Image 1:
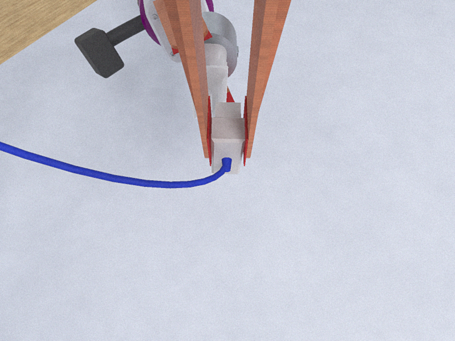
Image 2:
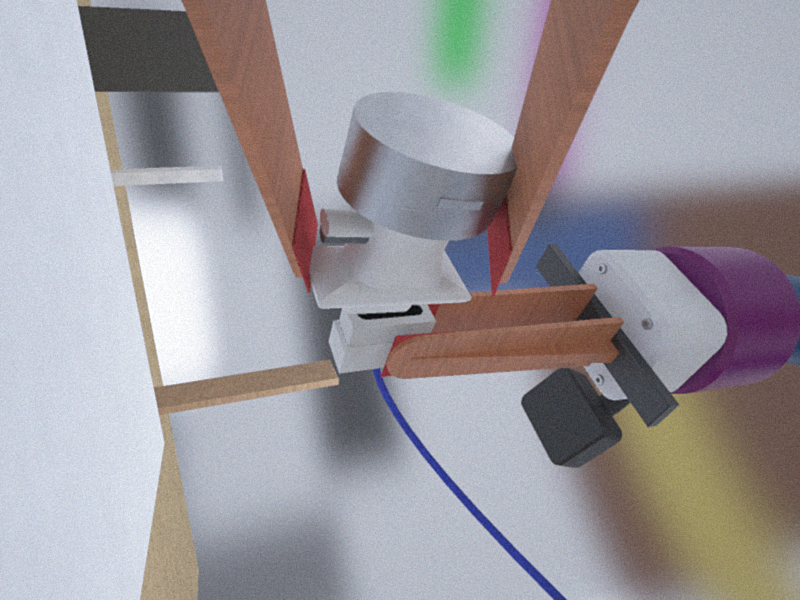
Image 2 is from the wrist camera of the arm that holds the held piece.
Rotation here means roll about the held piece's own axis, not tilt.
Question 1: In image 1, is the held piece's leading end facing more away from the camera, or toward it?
Toward
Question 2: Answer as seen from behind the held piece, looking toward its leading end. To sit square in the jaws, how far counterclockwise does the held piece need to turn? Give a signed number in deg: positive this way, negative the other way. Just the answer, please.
-20.9
